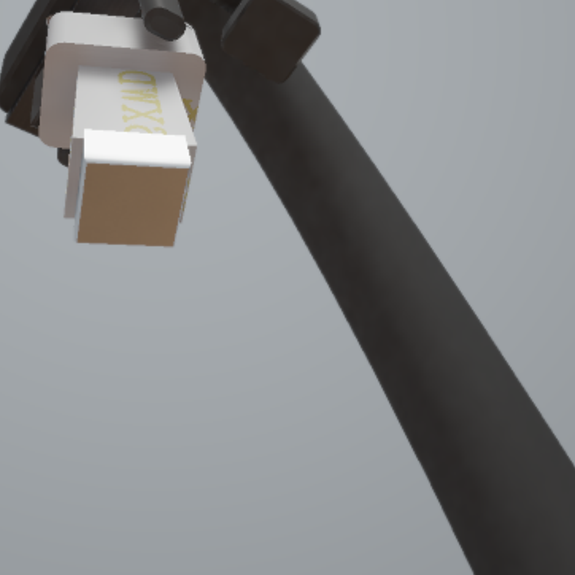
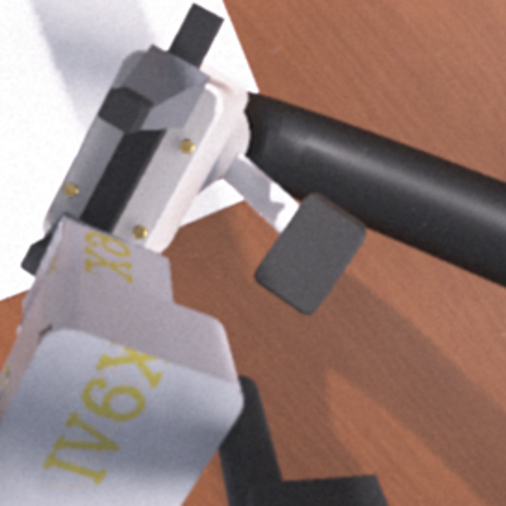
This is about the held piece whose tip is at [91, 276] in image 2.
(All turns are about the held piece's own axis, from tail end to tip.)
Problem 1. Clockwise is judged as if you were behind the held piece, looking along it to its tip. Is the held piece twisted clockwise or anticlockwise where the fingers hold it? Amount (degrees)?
Clockwise, 23°
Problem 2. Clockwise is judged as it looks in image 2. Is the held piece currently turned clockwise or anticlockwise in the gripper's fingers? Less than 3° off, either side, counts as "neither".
Clockwise
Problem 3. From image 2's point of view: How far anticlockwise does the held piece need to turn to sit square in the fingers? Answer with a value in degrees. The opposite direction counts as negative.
+23
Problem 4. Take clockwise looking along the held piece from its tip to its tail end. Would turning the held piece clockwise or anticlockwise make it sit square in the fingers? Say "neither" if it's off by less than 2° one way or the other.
Clockwise
